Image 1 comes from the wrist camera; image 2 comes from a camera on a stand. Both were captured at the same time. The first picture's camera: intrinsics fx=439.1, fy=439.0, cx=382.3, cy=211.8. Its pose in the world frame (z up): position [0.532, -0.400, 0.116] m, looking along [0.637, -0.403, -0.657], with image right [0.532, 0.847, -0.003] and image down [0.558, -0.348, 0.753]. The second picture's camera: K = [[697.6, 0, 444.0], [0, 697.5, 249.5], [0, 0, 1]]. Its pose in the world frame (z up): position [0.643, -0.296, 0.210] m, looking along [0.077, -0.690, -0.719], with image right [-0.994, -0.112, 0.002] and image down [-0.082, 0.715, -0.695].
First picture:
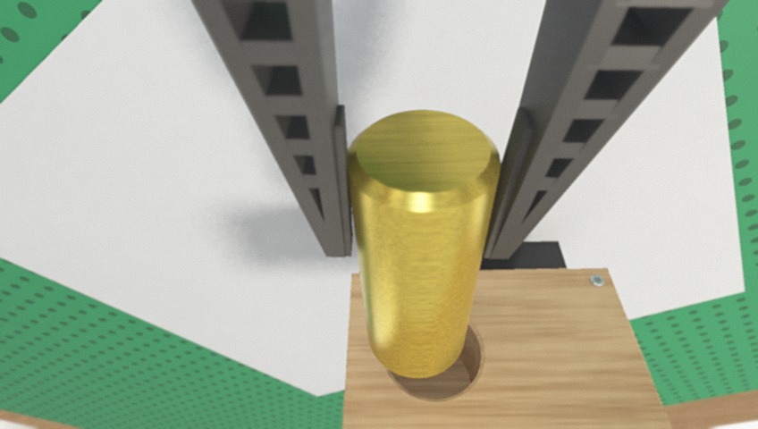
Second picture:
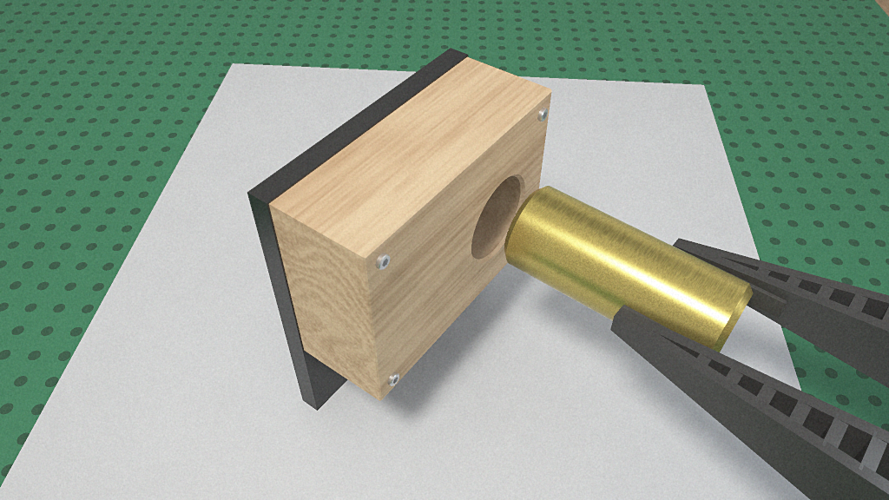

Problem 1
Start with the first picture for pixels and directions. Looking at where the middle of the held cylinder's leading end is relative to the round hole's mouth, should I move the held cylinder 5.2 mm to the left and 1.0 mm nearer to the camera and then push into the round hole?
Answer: Not yet. That move goes the wrong way. Swing the held cylinder's rear end 2° nearer to the camera, pivoting on its tip. Shift the held cylinder 5.2 mm to the right and 1.0 mm nearer to the camera. Then slide it straight in.
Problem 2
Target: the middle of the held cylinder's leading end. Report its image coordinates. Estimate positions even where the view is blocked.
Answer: (415, 334)
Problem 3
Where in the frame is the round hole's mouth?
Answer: (432, 348)
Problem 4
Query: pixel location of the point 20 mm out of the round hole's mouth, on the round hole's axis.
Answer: (436, 315)
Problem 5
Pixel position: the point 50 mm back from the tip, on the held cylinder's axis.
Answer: (420, 213)
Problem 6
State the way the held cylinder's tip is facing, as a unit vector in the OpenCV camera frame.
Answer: [0.04, 0.69, 0.73]
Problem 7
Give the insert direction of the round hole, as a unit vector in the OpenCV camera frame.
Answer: [0.04, 0.66, 0.75]
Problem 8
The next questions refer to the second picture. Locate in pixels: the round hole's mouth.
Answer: (499, 219)
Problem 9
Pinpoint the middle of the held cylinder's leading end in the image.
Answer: (524, 222)
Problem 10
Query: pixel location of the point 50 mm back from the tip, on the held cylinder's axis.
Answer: (674, 300)
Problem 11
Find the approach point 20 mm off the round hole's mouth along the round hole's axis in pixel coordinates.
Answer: (555, 247)
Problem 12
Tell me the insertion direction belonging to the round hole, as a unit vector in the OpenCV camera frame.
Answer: [-0.81, -0.43, 0.41]
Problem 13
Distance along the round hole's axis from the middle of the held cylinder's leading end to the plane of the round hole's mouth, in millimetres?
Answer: 6.4 mm
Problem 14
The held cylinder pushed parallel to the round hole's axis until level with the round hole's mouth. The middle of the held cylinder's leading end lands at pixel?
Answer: (507, 214)
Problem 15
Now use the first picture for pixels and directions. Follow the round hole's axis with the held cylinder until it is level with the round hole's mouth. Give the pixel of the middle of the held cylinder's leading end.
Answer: (415, 343)
